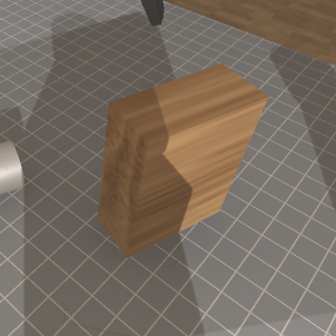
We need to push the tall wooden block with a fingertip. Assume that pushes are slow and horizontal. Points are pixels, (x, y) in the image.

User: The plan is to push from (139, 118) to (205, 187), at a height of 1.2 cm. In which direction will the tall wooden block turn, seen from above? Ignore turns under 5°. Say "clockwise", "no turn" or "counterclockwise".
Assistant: clockwise
